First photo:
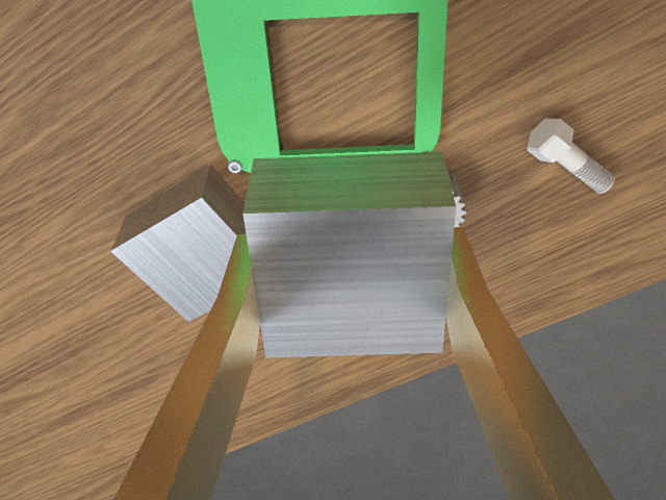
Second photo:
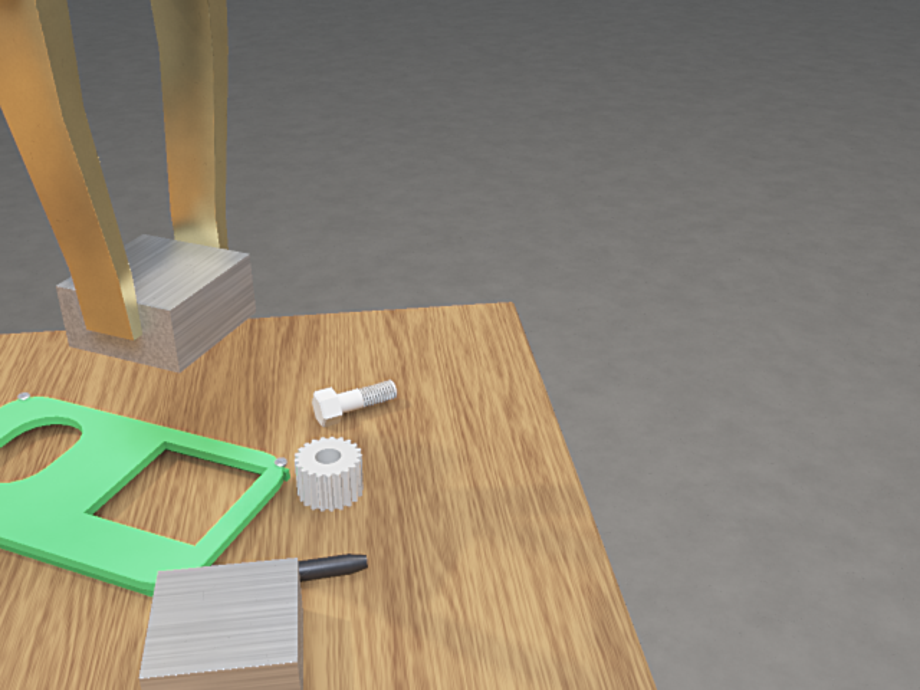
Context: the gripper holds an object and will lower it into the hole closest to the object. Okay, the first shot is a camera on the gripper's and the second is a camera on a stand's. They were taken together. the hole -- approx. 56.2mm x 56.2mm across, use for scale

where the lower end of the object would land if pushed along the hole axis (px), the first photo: (345, 106)
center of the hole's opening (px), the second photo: (178, 489)
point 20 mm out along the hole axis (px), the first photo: (345, 112)

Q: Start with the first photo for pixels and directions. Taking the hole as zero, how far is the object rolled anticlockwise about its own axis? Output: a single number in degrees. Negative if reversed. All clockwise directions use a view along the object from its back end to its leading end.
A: -1

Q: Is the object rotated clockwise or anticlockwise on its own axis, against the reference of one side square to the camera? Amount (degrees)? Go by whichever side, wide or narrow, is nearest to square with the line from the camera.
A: 0°
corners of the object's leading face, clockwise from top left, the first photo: (253, 158), (441, 151), (431, 291), (272, 296)
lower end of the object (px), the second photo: (165, 328)
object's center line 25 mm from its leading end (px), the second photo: (155, 271)
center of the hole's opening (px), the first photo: (344, 89)

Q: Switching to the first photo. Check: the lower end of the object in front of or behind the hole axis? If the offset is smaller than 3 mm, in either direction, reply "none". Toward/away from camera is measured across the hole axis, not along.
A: behind
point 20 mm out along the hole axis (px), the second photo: (171, 452)
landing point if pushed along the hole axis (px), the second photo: (192, 493)
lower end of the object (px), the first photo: (349, 230)
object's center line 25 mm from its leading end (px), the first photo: (351, 286)
